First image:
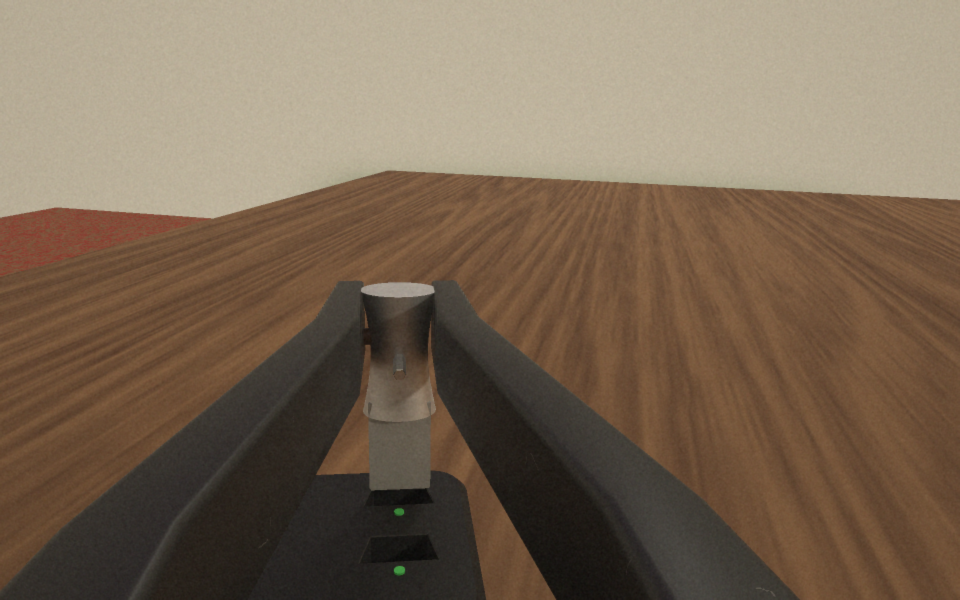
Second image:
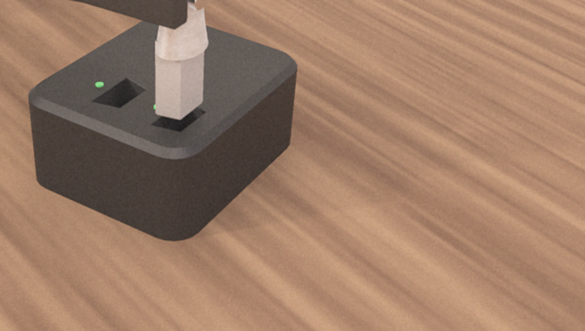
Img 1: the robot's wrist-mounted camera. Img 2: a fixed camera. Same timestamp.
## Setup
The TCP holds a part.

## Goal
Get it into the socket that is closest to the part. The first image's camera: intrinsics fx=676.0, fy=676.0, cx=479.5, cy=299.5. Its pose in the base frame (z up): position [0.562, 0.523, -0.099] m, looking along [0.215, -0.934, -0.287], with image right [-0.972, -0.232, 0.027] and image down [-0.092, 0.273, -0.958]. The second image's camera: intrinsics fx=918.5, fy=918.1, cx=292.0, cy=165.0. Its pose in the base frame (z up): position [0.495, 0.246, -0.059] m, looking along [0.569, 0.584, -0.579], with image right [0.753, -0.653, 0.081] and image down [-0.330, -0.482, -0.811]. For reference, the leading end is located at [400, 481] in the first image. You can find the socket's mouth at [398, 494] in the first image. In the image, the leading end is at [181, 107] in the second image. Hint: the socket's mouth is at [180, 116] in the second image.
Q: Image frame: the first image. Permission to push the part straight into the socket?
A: Yes. It's lined up and straight, so guide it straight in.
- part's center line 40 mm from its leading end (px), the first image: [399, 304]
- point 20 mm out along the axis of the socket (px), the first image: [398, 409]
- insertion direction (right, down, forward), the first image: [-0.03, 0.96, 0.29]
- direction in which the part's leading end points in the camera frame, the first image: [-0.03, 0.96, 0.28]
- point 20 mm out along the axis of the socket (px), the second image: [181, 44]
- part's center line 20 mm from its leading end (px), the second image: [182, 34]
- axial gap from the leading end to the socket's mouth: 2.8 mm
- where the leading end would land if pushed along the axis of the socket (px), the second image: [181, 117]
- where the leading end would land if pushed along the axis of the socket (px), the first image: [400, 493]
